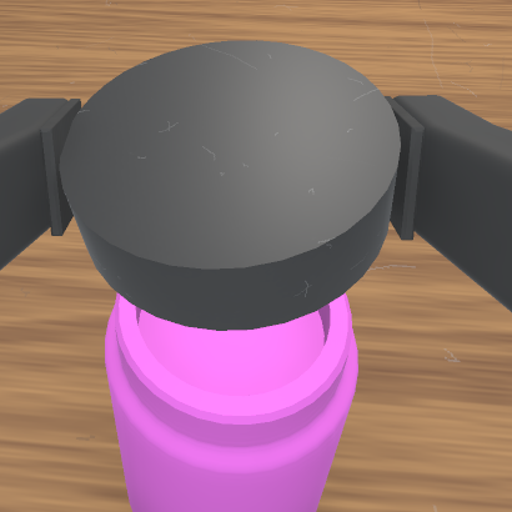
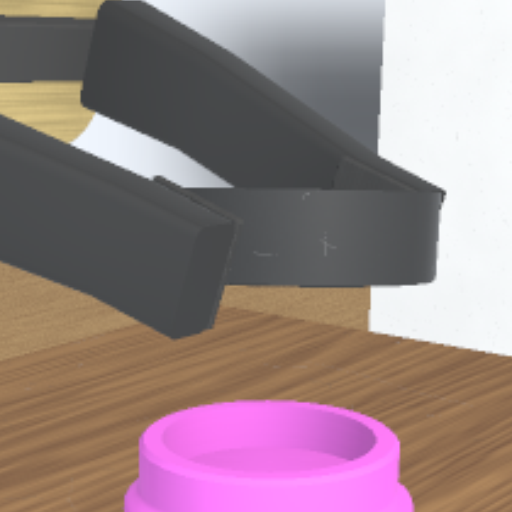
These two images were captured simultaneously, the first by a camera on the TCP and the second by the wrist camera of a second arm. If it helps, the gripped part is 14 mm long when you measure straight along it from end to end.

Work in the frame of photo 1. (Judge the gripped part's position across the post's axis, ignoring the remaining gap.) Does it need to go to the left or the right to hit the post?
right

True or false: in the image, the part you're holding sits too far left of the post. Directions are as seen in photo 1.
True

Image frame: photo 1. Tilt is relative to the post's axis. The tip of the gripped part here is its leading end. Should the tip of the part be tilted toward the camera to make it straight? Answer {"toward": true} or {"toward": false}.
{"toward": true}

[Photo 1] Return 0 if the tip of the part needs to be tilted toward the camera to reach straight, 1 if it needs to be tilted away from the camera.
0

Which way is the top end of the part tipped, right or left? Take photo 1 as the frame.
It's tipped left.

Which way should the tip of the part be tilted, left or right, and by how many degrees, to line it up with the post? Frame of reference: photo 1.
Left, 6.8 degrees

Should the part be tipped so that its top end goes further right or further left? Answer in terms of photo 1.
right

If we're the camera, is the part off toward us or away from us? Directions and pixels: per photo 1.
away from us

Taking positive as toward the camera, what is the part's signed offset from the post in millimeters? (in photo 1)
-1.3 mm

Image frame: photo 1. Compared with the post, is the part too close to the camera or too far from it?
Too far
